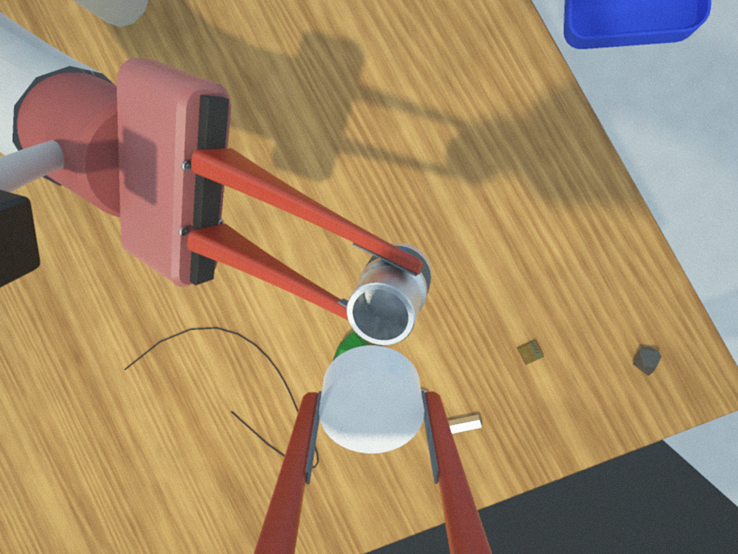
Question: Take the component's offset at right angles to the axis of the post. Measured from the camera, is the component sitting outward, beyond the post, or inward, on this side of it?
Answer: Outward

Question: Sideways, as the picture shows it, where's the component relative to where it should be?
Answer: Too far right

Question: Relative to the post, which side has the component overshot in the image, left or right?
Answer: Right

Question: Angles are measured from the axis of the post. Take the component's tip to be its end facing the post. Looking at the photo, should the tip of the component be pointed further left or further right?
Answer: It should be pointed further right.

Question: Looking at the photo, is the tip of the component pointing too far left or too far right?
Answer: It's pointing too far left.

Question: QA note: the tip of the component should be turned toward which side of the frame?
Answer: Right

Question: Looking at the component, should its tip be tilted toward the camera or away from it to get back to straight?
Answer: toward
